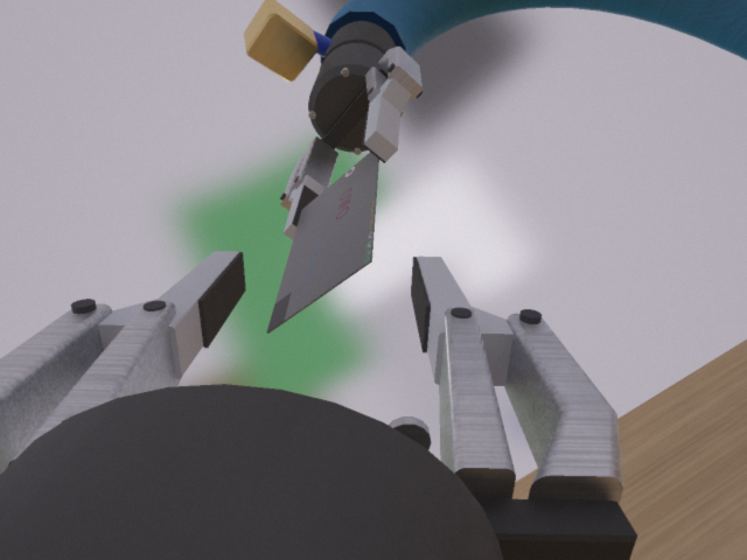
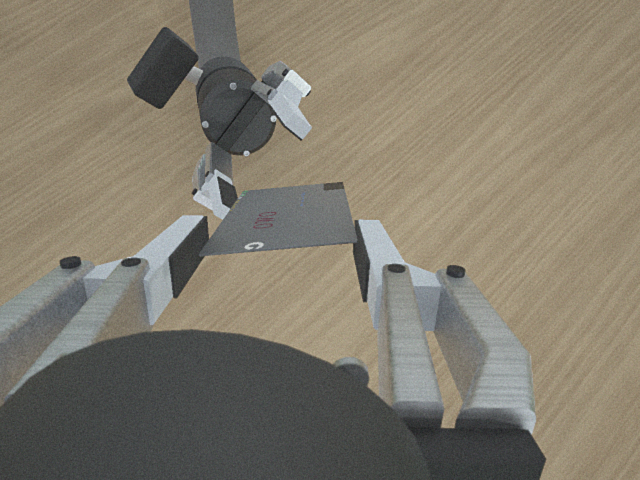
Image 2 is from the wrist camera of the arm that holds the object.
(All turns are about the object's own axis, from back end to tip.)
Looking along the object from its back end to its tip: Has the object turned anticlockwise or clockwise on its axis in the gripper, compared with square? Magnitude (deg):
anticlockwise, 7°
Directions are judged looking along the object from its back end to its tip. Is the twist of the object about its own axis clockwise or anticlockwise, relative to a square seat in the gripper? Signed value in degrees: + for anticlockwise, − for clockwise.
7
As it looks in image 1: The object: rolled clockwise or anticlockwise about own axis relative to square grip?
clockwise
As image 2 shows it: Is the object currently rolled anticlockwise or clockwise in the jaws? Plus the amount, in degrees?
anticlockwise, 7°
